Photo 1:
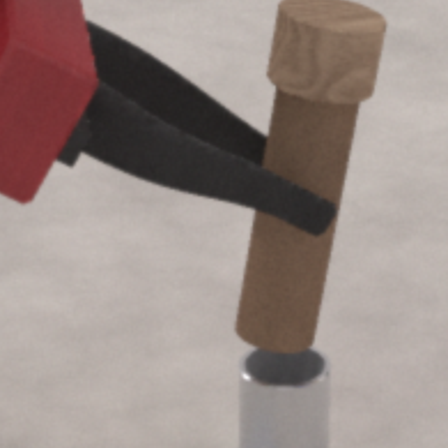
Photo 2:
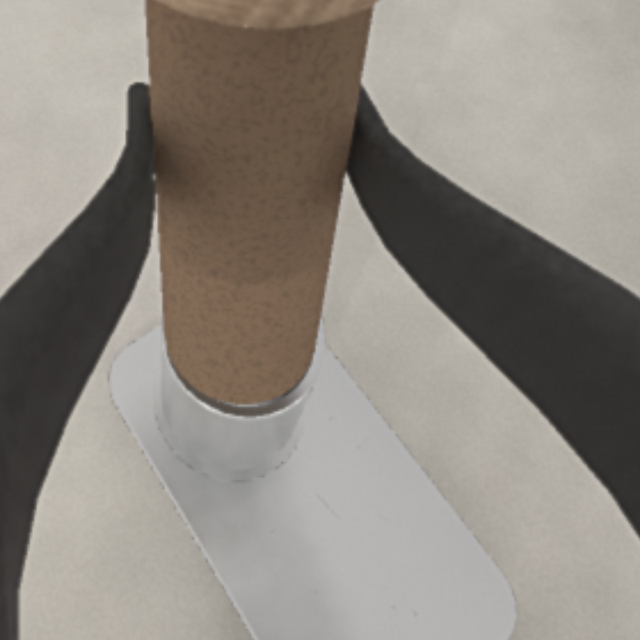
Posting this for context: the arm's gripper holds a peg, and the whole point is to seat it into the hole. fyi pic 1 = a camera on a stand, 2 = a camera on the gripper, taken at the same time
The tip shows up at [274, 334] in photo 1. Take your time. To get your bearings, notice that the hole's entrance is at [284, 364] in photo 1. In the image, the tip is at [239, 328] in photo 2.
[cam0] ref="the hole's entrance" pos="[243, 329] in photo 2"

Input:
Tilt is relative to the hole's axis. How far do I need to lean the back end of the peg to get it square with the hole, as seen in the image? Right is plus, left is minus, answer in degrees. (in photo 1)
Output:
-9°

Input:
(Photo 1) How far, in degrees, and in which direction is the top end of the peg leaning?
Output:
9° to the right

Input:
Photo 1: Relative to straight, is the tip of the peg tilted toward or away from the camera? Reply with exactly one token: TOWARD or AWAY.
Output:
TOWARD
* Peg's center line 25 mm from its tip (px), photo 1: [286, 268]
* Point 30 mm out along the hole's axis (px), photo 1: [285, 286]
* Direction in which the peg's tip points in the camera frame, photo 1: [-0.16, 0.86, 0.48]
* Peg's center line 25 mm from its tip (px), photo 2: [243, 250]
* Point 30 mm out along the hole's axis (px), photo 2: [256, 268]
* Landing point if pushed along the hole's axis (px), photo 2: [235, 348]
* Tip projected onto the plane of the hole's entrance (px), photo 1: [274, 362]

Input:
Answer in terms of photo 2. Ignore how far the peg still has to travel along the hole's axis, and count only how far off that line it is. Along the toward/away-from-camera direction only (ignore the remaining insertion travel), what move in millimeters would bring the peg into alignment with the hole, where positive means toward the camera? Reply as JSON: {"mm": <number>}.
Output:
{"mm": -3.8}

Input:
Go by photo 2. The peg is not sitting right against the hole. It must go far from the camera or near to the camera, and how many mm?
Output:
Far from the camera, by 3.8 mm.
